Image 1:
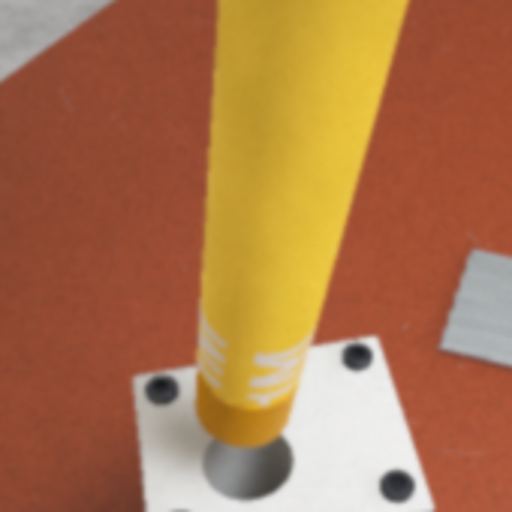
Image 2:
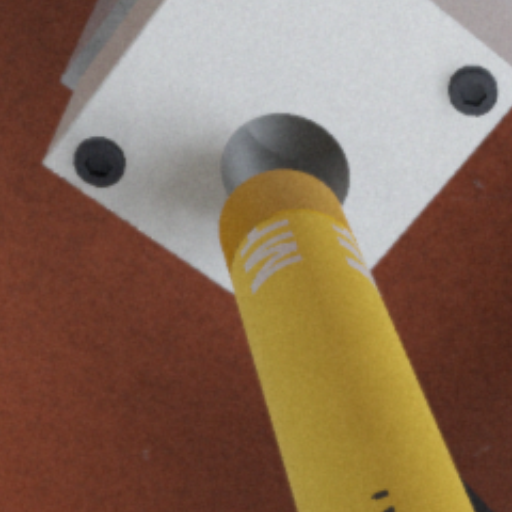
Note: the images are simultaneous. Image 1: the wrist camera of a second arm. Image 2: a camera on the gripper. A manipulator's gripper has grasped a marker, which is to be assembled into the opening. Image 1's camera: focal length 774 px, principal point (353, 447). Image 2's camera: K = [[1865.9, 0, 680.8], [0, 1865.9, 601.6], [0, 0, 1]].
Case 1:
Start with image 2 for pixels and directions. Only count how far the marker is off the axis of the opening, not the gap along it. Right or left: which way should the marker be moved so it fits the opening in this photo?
left
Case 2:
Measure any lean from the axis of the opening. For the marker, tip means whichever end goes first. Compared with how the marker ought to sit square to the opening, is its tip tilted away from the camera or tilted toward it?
Away from the camera
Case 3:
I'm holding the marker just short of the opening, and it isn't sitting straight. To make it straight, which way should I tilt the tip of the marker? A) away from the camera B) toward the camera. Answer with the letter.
B
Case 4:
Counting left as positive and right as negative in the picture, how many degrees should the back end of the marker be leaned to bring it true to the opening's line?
12°
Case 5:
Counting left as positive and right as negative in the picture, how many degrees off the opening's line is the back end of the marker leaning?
-12°
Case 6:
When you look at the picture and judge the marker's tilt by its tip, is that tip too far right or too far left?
The tip is too far left.
